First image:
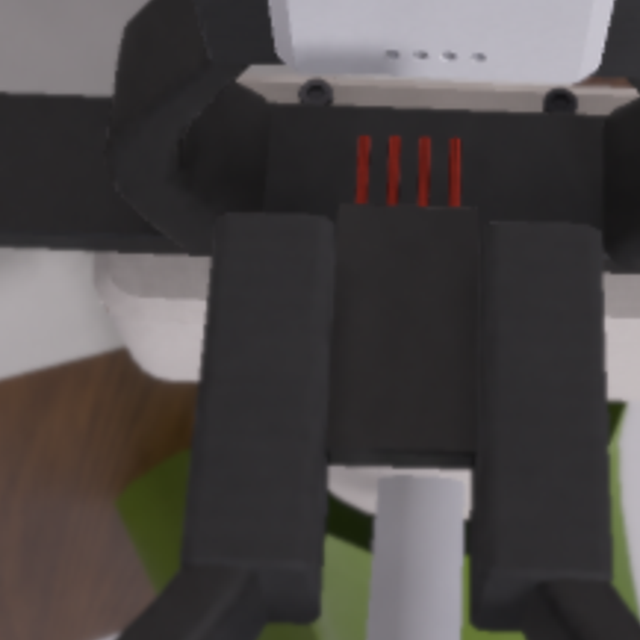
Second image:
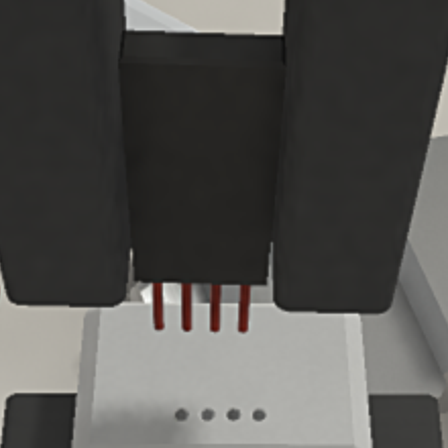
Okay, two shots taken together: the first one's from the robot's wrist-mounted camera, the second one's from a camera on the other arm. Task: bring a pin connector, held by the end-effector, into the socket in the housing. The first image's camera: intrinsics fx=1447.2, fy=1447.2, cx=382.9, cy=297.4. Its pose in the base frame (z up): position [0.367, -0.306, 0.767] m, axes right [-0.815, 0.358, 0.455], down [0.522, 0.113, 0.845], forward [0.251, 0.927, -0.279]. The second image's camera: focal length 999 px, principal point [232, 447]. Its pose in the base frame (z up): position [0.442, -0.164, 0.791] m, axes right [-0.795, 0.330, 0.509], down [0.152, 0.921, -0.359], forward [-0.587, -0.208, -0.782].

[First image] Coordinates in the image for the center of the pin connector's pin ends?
[409, 139]
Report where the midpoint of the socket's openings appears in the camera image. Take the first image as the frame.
[434, 56]
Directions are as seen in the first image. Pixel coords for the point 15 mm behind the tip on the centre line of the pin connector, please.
[405, 298]
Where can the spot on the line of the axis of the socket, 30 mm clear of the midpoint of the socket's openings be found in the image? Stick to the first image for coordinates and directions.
[419, 373]
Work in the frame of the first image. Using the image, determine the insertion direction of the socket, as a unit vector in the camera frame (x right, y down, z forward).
[0.05, -0.91, 0.40]
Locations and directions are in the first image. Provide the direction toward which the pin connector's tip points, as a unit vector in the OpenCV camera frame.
[0.03, -0.89, 0.46]
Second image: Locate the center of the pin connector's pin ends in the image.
[200, 328]
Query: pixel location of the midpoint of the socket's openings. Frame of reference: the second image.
[219, 414]
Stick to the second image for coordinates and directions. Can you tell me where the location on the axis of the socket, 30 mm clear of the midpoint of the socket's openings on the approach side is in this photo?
[219, 190]
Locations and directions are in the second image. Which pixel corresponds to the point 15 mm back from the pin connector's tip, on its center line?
[201, 201]
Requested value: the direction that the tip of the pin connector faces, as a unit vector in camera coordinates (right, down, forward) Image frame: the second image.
[-0.03, 0.56, 0.83]
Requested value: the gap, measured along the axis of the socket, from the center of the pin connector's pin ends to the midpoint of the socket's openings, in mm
10.2
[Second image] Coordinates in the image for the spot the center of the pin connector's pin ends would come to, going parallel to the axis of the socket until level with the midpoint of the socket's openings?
[202, 390]
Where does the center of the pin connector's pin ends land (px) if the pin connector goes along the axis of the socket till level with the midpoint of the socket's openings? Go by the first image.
[415, 37]
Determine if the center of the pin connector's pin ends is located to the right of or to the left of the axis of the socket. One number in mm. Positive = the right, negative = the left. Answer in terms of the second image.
-1.7
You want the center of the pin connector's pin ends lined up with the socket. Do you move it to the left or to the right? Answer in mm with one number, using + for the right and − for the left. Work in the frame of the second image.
1.7
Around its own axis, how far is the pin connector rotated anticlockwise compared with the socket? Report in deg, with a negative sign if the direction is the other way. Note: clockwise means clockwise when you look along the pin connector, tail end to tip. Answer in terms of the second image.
-1
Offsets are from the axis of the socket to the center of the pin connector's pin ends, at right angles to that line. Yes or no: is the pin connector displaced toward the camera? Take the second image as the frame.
No
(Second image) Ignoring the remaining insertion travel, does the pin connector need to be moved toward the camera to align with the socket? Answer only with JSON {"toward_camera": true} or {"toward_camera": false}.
{"toward_camera": true}
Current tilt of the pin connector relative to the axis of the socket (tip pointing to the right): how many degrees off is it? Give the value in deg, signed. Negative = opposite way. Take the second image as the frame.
-1
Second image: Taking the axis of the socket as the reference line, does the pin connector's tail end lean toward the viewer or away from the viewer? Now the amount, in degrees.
3° away
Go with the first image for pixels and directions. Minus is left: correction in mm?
1.8 mm
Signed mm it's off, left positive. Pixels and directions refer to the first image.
1.8 mm
